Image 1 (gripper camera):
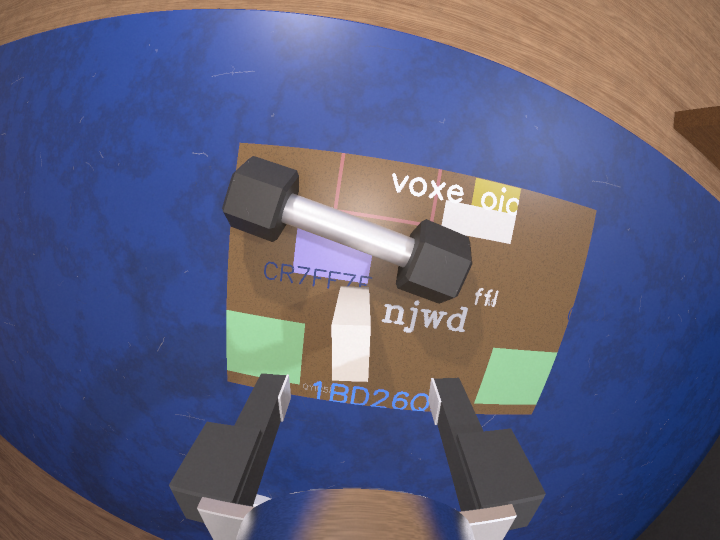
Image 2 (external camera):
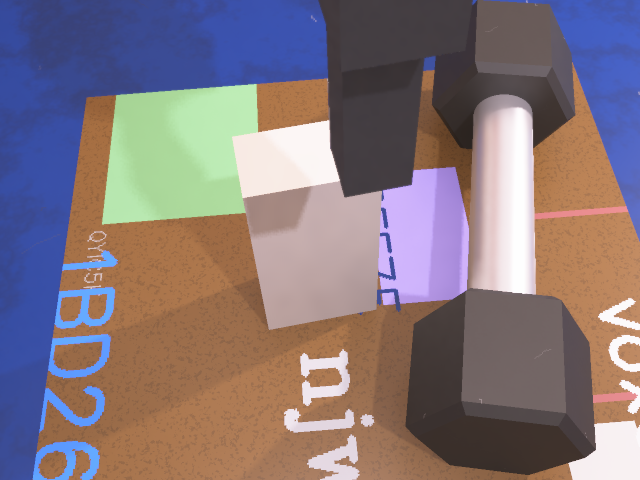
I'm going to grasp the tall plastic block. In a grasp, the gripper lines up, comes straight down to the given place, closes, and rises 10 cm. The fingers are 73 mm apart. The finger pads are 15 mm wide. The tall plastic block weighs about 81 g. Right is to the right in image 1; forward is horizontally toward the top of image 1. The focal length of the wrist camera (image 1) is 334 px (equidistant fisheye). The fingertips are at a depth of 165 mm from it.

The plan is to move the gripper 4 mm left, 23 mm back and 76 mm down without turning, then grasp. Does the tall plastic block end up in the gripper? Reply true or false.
true
